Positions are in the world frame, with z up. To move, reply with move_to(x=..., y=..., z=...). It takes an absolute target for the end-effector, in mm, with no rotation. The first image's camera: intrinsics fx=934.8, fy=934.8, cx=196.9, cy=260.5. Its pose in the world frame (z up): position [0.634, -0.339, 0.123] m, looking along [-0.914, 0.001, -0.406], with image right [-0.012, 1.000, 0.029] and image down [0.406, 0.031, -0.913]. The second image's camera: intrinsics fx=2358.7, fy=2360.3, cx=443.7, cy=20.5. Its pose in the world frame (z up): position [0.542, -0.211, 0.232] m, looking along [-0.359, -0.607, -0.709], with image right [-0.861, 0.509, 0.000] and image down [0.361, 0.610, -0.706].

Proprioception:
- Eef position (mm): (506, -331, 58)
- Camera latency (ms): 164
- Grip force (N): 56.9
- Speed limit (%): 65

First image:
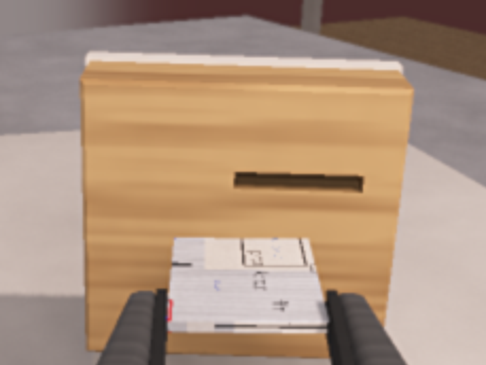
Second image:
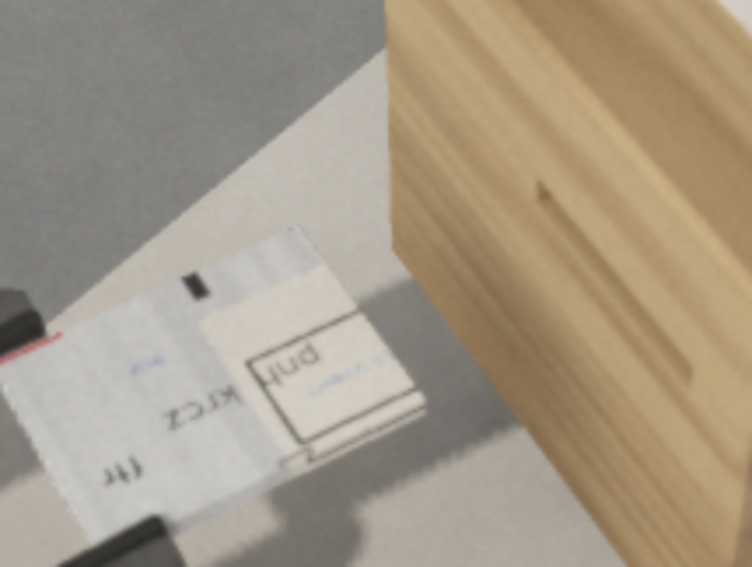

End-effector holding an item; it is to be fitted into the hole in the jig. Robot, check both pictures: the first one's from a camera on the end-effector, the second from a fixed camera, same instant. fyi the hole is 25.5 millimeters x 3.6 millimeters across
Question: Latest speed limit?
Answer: 65%
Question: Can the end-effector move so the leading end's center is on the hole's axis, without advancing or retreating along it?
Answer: move_to(x=506, y=-319, z=63)
